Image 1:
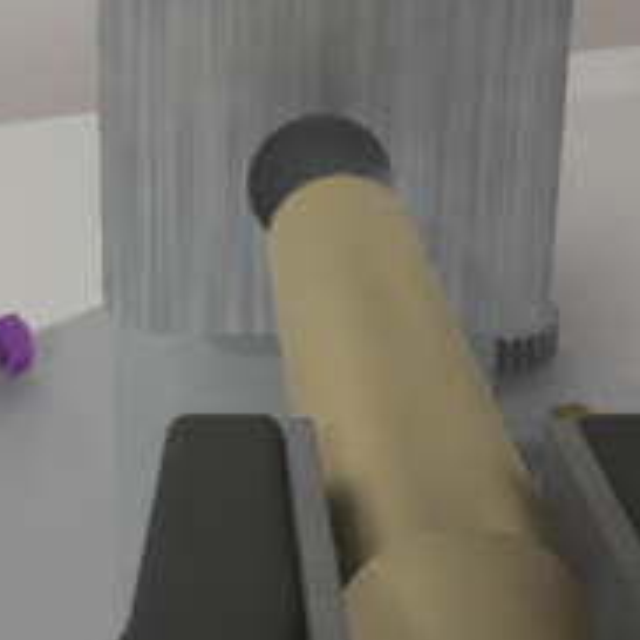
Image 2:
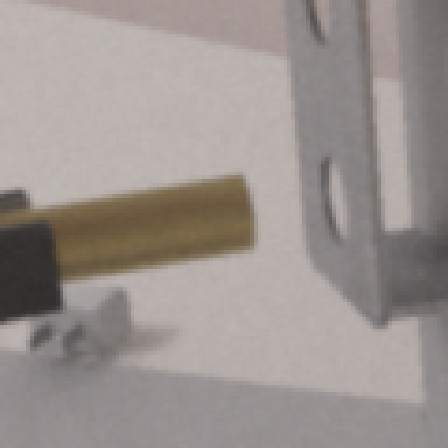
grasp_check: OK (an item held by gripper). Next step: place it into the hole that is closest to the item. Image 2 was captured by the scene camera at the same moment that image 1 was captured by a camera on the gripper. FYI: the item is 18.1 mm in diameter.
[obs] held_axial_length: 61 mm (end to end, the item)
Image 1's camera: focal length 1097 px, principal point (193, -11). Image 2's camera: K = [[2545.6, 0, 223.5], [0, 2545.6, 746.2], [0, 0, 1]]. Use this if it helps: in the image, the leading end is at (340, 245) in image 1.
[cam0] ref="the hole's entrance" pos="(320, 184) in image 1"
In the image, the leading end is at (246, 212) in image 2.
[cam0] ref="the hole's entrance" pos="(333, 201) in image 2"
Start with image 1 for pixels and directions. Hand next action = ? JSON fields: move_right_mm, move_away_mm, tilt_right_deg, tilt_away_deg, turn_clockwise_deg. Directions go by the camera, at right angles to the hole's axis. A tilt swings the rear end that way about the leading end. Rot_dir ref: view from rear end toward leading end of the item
{"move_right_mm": -0.3, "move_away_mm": 0.9, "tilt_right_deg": 0, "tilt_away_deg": 0, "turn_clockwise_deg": 0}
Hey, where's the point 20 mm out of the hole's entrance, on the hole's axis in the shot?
(338, 248)
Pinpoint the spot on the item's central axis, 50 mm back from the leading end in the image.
(426, 533)
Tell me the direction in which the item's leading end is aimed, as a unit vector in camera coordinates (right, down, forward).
[0.00, -0.22, 0.98]
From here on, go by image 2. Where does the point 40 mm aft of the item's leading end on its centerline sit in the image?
(78, 241)
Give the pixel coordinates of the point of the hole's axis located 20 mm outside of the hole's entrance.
(251, 215)
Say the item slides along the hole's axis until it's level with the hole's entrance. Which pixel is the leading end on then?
(333, 197)
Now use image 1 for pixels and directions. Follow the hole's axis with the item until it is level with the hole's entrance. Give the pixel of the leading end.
(320, 178)
